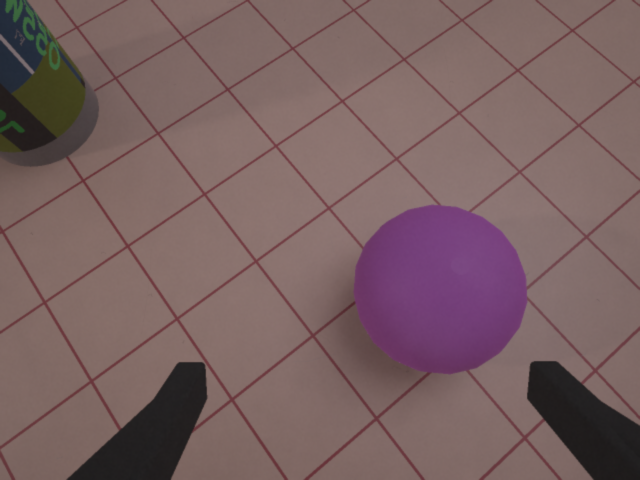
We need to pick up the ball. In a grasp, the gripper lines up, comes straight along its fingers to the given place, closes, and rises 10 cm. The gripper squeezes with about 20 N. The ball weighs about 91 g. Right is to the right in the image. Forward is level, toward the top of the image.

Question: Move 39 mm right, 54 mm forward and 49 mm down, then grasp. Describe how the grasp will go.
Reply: It slips out as the fingers close.

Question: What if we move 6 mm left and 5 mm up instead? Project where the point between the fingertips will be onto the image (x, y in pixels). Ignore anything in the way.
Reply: (338, 379)

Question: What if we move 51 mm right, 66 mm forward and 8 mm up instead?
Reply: (574, 91)

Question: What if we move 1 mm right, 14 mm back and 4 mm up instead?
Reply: (377, 455)
